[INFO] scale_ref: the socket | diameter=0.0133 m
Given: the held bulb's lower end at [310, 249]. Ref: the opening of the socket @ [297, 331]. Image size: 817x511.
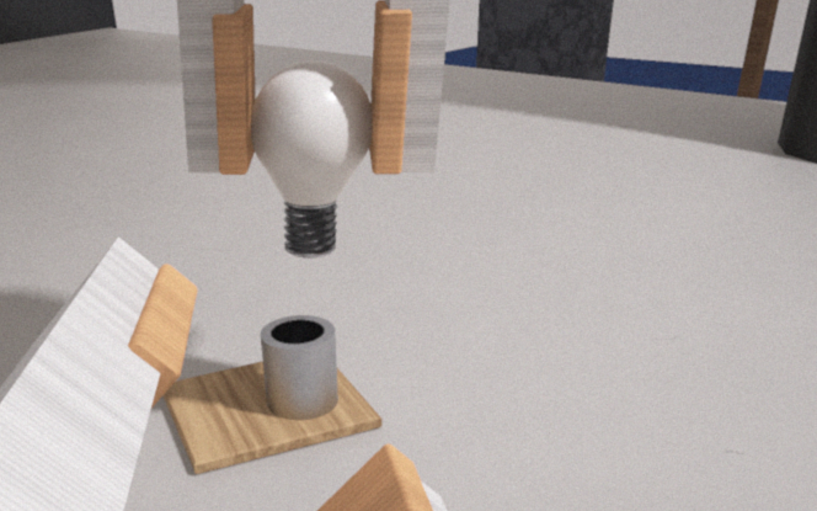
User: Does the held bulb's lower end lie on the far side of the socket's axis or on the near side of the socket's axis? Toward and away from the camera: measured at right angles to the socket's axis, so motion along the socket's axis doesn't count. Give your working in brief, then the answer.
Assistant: Bottom at [310, 249], socket at [297, 331]
Gap along the axis ≈ 22.7 mm
Pushed straight in, it lands at [315, 338]
Its miss has a component of 8.1 px to the near side
Scale that way ≈ 1.87 px/mm
Offset = 8.1 / 1.87 = 4.3 mm
So: Near side
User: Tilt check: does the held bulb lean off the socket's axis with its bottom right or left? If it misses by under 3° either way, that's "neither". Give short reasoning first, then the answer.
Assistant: Bottom at [310, 249]
30 mm back along its center line: [311, 112]
If it were straight, that would be at [302, 112]
The difference has a component of 9.3 px right
At about 4.84 px/mm, that's 9.3 / 4.84 = 1.9 mm
Its top leans asin(1.9 / 30) = 4° that way, so its bottom points left
So: Left
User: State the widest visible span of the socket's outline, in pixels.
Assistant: 54
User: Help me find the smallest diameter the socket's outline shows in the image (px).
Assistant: 24
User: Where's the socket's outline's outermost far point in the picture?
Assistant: [296, 319]
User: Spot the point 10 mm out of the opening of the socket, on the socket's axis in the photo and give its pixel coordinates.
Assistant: [294, 294]
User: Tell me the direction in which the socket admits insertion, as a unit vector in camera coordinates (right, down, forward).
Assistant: [0.10, 0.87, 0.48]
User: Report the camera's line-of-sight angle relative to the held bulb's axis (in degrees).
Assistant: 69
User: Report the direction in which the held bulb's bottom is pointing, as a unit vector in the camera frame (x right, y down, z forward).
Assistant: [0.03, 0.87, 0.49]
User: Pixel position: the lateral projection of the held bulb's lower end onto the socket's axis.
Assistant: [291, 243]
